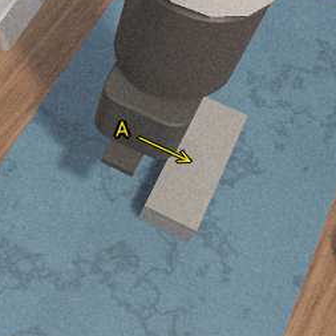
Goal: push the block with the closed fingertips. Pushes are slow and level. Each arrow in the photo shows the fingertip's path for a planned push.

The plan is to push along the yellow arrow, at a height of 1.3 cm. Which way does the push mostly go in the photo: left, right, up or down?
right

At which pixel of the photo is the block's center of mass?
(194, 165)

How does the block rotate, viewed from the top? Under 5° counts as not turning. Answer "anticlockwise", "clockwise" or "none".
none
